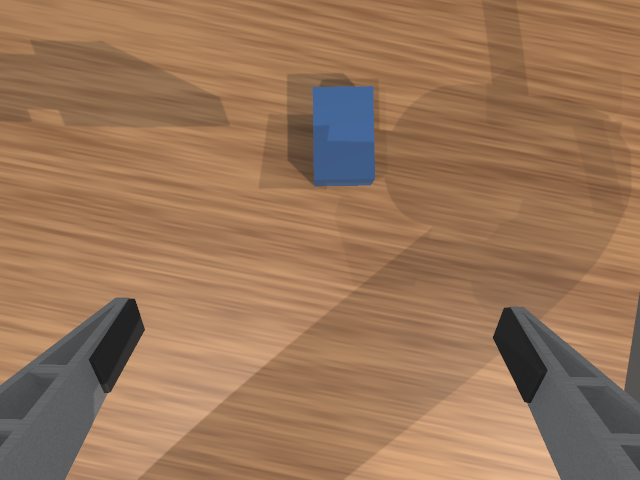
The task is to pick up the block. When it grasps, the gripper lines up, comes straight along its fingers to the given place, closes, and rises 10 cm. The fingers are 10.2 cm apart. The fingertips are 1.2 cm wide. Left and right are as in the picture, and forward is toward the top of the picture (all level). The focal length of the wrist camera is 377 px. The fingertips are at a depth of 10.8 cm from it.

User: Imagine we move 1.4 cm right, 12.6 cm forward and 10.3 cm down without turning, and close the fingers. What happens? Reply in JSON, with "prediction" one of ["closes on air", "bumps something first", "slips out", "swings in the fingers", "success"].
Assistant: {"prediction": "closes on air"}

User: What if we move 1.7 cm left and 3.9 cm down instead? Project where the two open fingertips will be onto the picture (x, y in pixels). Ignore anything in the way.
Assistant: (144, 298) and (406, 304)

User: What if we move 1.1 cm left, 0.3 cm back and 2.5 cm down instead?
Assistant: (142, 312) and (431, 319)

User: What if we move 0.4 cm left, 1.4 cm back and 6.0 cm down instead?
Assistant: (194, 326) and (424, 331)

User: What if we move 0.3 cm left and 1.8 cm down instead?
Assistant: (156, 305) and (461, 312)
